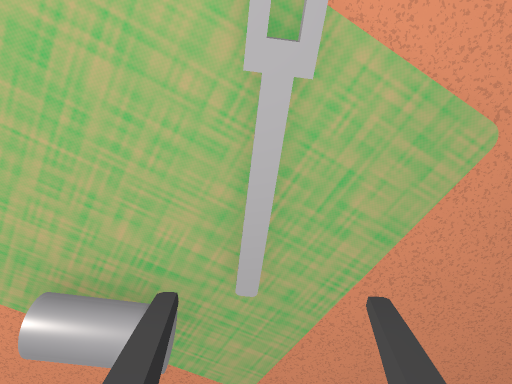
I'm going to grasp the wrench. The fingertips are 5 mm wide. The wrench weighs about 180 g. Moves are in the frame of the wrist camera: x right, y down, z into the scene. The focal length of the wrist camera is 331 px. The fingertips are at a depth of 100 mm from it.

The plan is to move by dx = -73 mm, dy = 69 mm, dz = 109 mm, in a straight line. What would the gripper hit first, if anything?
The solid steel rod
